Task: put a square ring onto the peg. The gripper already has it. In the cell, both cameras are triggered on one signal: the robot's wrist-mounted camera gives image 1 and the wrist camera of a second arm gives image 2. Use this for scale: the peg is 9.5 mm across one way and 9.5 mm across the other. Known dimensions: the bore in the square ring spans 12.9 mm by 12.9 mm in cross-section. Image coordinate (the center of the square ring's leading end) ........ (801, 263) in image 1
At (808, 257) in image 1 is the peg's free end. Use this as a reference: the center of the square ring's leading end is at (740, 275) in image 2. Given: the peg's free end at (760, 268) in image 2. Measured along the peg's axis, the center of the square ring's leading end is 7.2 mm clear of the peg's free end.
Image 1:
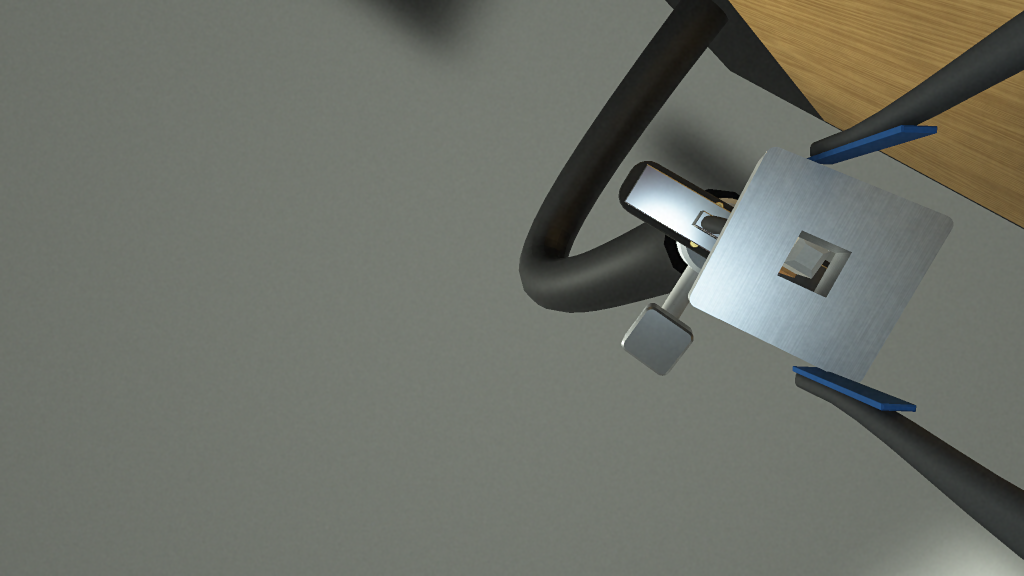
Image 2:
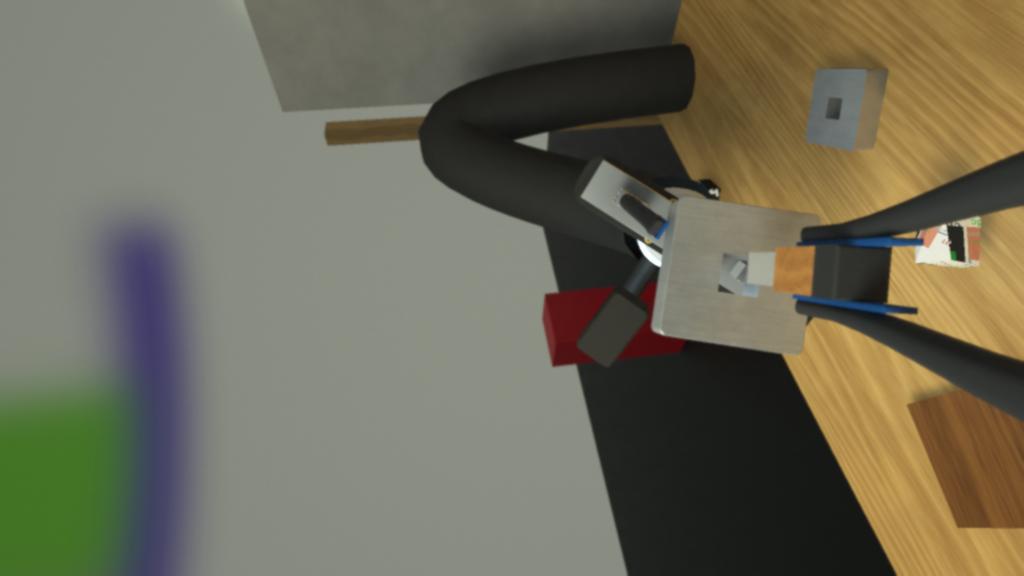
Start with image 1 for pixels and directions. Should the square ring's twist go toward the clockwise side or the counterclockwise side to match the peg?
clockwise
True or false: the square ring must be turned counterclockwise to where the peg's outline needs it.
False
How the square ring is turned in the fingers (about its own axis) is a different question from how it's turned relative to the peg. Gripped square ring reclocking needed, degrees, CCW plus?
+24°
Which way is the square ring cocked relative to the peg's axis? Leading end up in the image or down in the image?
down
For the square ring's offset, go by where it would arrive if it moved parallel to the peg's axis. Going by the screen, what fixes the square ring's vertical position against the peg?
Bring it higher
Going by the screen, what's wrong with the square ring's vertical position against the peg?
It's low
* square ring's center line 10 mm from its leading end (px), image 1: (810, 263)
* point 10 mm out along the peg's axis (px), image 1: (819, 258)
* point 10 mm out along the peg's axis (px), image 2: (747, 267)
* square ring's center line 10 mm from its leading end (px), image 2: (729, 276)
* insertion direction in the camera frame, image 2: [-0.01, 0.05, -1.00]
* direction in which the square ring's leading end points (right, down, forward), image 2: [-0.04, -0.03, -1.00]
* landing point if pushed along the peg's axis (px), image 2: (749, 275)
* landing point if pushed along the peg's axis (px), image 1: (794, 262)
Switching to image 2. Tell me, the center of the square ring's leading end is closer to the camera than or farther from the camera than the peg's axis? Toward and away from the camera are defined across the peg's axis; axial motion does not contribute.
closer
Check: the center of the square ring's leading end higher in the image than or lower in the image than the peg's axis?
lower
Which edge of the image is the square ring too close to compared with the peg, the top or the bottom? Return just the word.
bottom
